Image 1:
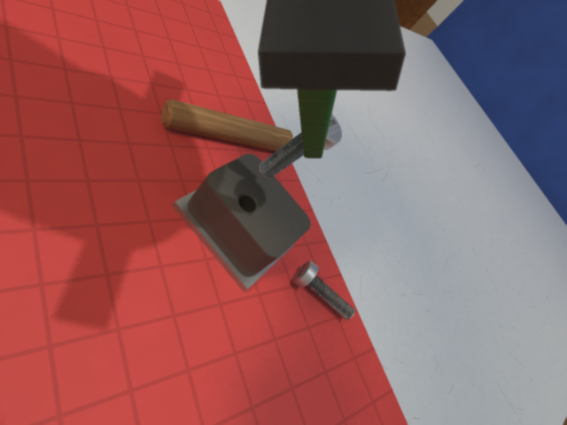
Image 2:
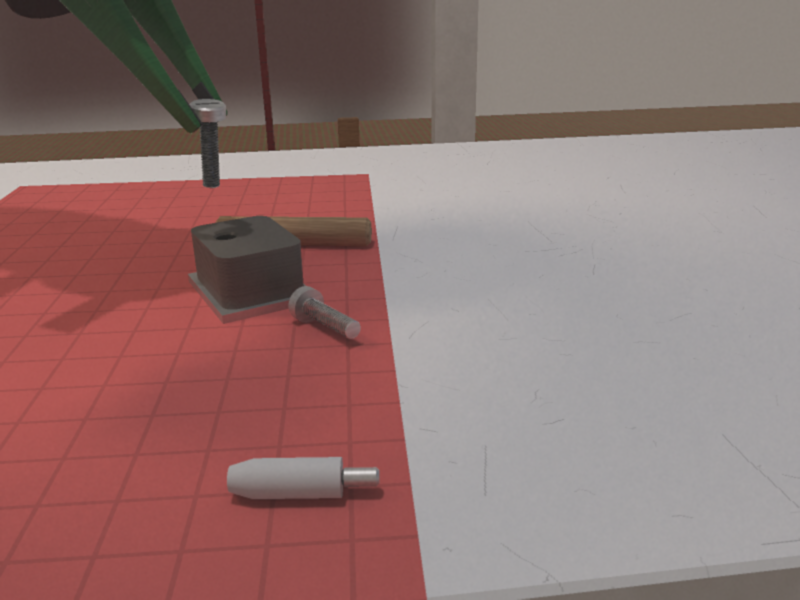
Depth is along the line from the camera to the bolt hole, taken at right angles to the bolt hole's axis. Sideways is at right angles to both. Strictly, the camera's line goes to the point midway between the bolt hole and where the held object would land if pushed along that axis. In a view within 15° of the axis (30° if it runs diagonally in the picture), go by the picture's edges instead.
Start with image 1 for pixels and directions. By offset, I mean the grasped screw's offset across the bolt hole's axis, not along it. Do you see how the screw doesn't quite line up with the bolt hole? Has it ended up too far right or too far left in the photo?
It's ended up too far left.
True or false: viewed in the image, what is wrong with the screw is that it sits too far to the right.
False
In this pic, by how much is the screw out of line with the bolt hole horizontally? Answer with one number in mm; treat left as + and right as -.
+4.2 mm
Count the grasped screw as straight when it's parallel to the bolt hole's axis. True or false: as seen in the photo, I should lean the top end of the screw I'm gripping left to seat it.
True
